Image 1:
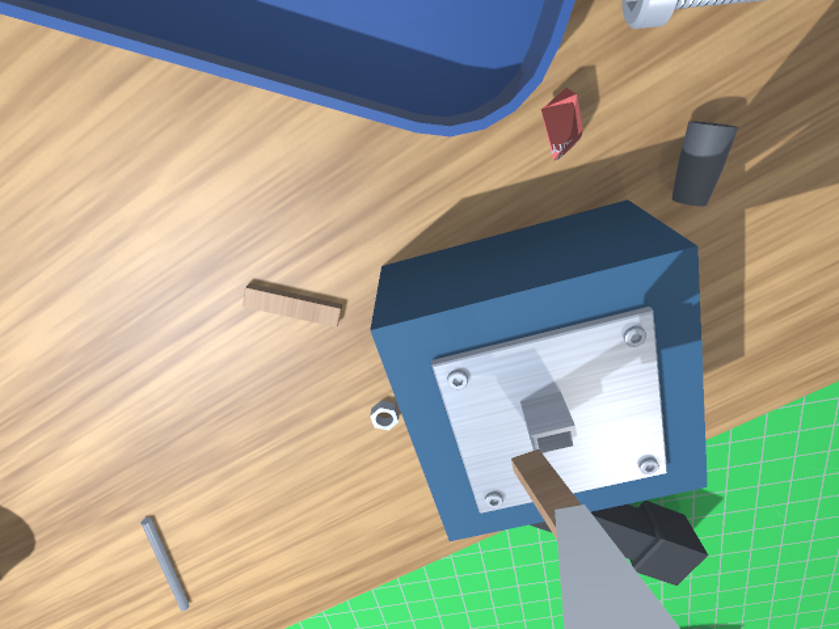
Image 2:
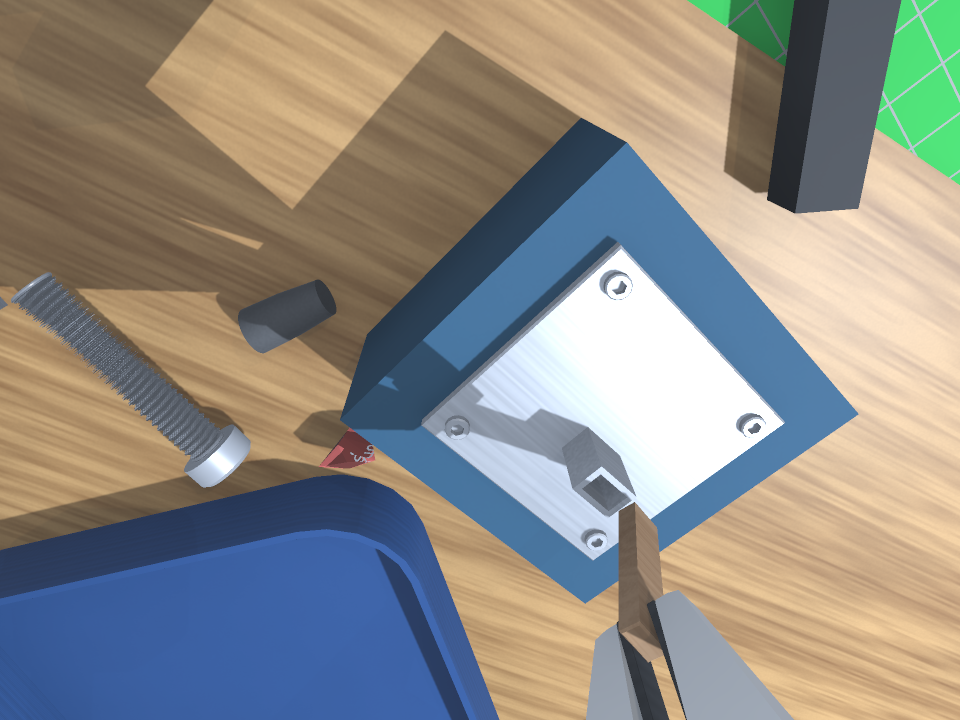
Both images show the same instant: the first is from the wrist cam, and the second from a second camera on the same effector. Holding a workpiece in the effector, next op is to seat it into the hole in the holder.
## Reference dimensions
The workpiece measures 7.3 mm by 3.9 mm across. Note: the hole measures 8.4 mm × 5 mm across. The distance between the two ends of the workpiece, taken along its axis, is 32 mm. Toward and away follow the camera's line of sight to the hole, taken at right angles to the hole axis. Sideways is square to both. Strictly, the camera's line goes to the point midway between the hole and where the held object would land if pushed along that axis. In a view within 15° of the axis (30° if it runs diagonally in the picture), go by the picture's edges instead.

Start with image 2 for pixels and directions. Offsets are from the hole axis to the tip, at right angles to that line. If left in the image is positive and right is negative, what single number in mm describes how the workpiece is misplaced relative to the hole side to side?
-4.5 mm
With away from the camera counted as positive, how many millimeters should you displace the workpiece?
-6.9 mm
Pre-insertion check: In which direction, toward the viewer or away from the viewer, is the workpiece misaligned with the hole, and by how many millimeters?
Away from the viewer, 6.9 mm
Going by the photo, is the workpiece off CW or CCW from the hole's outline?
It's off 3° CW.
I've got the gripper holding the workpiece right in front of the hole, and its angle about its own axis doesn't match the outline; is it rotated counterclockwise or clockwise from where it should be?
It's rotated 3° clockwise from where it should be.
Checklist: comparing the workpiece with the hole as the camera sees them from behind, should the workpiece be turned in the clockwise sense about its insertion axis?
No
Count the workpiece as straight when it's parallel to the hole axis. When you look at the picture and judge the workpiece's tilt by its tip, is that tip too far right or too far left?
The tip is too far right.
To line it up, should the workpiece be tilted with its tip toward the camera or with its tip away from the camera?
Tilt it 9° with its tip toward the camera.
